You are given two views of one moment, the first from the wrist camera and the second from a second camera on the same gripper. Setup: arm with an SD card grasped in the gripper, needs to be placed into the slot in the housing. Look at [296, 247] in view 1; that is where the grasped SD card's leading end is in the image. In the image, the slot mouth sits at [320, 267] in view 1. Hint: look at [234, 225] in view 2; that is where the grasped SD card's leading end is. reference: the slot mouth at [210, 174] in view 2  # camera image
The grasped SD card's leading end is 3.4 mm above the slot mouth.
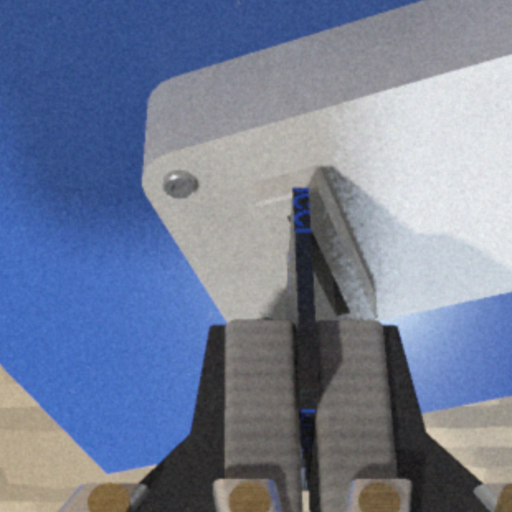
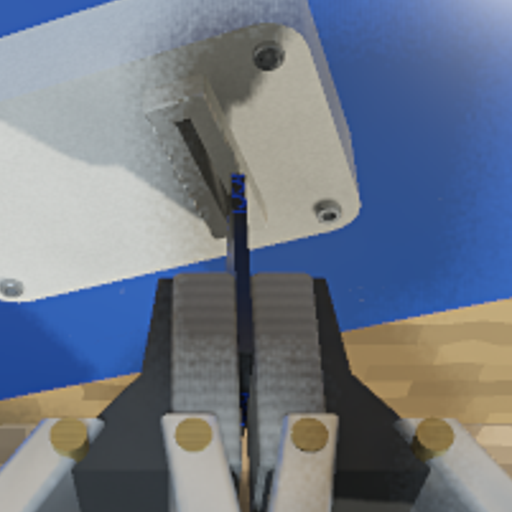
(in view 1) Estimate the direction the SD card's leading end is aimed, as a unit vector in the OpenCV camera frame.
[0.00, -0.82, 0.58]
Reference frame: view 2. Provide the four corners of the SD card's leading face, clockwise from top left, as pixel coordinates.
[231, 173], [245, 173], [237, 271], [225, 271]
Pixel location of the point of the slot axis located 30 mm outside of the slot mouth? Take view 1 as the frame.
[330, 442]
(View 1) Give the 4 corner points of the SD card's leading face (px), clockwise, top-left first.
[292, 186], [308, 186], [299, 301], [285, 301]
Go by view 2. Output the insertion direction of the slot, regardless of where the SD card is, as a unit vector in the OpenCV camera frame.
[0.00, -0.82, 0.58]
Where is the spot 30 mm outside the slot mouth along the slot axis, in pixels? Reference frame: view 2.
[213, 334]
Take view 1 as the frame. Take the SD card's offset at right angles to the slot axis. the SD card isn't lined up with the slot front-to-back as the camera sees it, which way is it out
forward, toward the camera
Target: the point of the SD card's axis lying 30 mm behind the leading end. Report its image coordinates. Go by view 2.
[241, 386]
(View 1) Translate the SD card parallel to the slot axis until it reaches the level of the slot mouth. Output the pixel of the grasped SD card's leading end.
[295, 229]
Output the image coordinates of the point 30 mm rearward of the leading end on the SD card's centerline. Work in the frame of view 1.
[304, 431]
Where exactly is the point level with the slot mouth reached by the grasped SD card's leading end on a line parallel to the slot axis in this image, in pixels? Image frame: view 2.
[233, 209]
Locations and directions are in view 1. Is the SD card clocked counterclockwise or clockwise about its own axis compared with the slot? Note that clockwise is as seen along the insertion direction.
Clockwise
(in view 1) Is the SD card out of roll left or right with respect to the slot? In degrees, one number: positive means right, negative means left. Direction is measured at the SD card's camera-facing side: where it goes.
+21
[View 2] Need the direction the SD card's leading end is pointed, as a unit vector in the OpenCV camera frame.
[0.00, -0.82, 0.58]
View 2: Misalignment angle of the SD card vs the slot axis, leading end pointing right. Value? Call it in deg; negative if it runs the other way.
0
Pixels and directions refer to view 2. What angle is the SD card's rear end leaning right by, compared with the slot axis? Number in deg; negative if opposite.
0
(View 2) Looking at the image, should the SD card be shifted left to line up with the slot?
Yes
